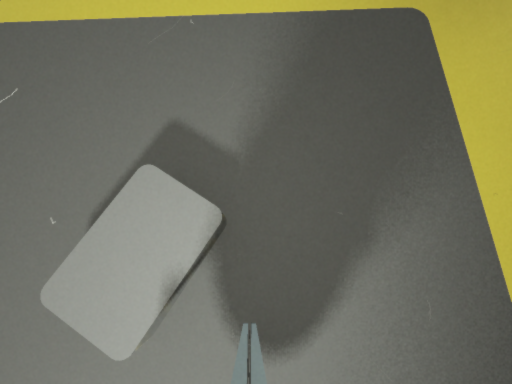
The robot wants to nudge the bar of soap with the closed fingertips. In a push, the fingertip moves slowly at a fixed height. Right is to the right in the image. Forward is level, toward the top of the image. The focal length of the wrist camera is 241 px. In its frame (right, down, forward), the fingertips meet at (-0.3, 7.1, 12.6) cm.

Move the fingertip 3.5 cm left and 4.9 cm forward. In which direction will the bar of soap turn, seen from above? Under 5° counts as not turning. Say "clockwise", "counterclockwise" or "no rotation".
counterclockwise

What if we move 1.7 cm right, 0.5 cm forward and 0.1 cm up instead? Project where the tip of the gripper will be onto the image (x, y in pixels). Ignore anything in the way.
(282, 317)
